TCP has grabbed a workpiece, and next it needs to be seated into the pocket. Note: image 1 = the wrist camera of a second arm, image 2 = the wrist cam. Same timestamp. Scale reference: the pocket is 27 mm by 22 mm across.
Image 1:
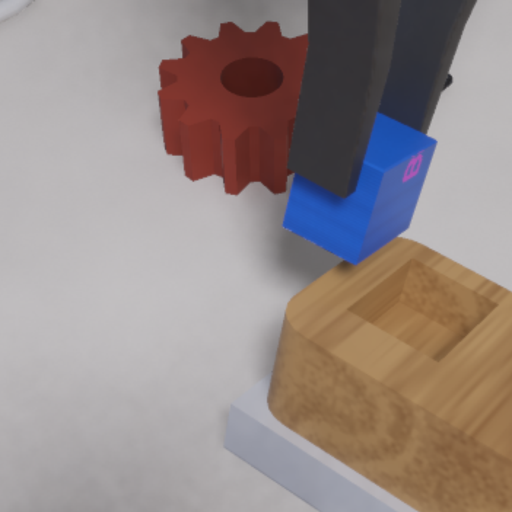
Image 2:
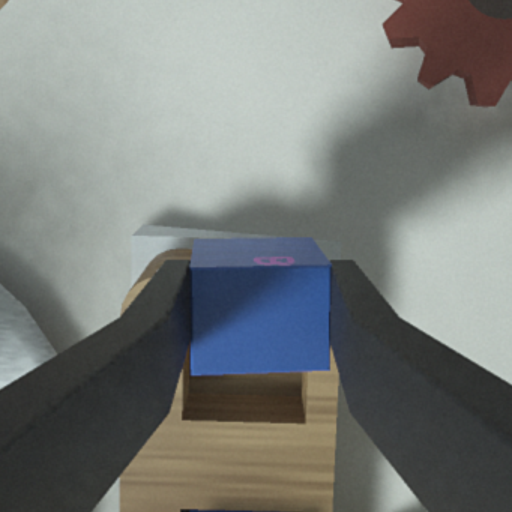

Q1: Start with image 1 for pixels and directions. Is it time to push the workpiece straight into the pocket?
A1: Not yet. Tilt the workpiece's back end 3.9° towards the camera, pivoting on its leading end. Shift the workpiece 20 mm right and 10 mm towards the camera. Then push it straight in.
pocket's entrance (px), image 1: (424, 306)
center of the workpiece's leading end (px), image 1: (346, 228)
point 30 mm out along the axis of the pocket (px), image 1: (467, 181)
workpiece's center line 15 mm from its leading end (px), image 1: (365, 164)
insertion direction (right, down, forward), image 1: [-0.16, 0.71, 0.69]
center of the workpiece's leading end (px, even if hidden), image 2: (253, 282)
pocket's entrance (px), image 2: (245, 373)
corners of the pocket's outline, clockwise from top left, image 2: (183, 322), (309, 326), (305, 424), (181, 420)
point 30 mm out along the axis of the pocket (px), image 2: (241, 455)
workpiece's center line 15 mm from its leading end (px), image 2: (258, 307)
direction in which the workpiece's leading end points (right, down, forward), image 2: [-0.07, -0.11, 0.99]
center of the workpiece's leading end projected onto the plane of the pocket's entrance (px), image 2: (253, 272)
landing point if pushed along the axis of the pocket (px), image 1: (339, 256)

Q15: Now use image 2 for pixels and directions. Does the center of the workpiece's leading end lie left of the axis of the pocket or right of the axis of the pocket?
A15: right

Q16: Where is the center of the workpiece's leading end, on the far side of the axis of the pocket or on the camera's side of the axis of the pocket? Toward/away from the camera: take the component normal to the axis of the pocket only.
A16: camera's side
